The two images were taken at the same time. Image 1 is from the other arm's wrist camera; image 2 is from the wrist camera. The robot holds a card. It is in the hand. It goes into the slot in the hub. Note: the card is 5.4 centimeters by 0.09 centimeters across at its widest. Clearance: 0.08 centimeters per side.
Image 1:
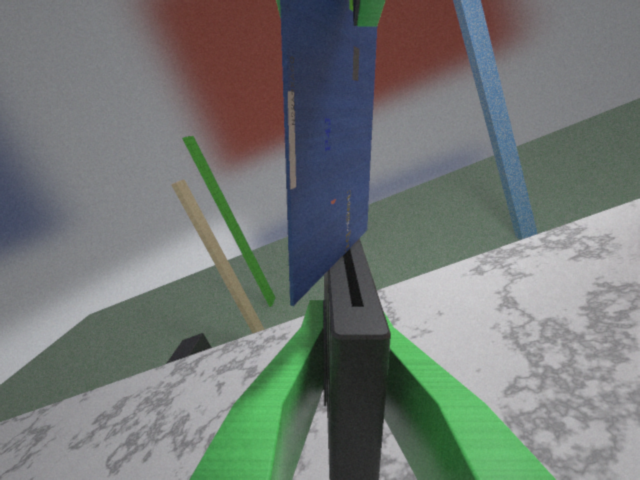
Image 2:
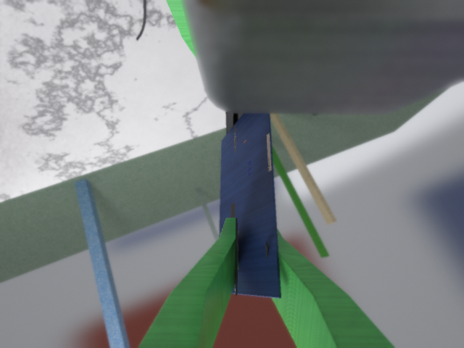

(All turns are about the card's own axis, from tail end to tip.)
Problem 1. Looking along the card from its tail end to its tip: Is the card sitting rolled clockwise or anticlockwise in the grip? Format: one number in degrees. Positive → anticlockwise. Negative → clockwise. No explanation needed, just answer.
-24
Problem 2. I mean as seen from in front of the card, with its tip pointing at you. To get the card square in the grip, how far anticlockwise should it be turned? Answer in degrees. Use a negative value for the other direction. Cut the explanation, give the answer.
-24
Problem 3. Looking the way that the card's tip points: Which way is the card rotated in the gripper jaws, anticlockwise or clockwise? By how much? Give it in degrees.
Clockwise, 24°
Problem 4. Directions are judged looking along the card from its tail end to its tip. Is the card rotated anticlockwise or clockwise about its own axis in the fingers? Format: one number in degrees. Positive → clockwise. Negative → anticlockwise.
24
